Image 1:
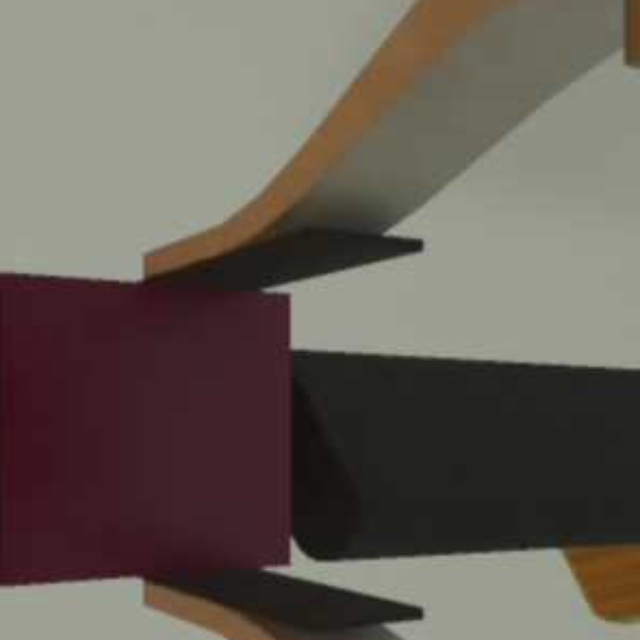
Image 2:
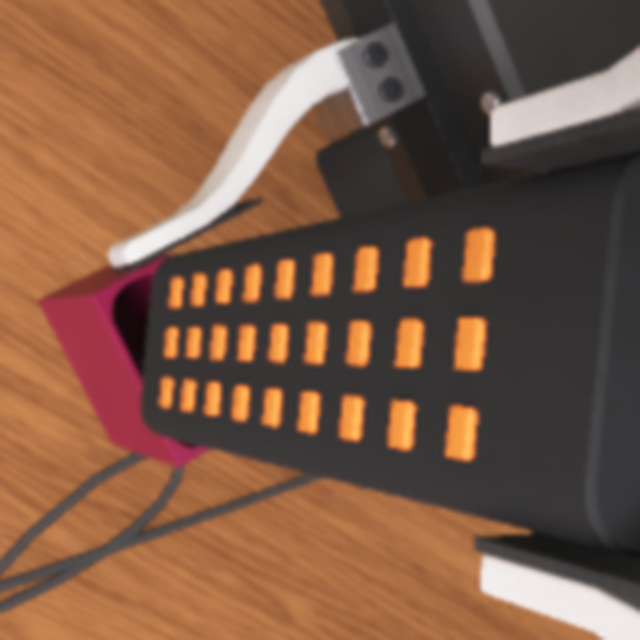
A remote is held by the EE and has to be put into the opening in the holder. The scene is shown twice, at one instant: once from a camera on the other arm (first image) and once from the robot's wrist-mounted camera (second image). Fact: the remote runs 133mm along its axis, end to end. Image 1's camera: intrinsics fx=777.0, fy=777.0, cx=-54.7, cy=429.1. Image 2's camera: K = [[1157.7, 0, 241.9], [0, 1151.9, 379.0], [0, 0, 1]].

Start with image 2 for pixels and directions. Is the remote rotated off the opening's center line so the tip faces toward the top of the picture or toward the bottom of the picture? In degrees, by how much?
1° down
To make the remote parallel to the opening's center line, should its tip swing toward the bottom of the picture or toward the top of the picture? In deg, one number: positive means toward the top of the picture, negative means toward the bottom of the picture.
1
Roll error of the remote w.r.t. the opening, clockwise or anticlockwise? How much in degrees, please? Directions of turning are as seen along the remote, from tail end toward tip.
34° clockwise
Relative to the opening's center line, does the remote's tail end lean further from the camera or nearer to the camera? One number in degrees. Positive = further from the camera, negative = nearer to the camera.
0
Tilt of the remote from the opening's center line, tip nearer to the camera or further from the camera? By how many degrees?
0°
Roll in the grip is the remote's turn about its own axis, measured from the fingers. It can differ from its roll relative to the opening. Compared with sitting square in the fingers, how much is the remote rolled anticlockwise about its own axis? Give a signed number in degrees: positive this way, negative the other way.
-5
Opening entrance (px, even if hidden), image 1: (248,429)
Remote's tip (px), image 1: (288,450)
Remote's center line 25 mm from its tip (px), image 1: (407,450)
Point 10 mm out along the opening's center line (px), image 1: (299,429)
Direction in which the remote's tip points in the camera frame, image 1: [-0.94, -0.01, -0.33]
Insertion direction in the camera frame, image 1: [-0.94, 0.00, -0.34]
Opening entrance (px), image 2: (174,361)
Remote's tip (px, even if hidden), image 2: (181,346)
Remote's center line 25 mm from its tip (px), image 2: (227,347)
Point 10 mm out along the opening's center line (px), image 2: (191,363)
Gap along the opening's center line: 7 mm
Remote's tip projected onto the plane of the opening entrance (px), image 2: (170,345)
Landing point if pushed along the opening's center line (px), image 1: (250,450)
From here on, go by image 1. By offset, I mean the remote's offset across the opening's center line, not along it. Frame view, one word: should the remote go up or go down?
up
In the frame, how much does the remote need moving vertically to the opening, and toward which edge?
3 mm, toward the top edge
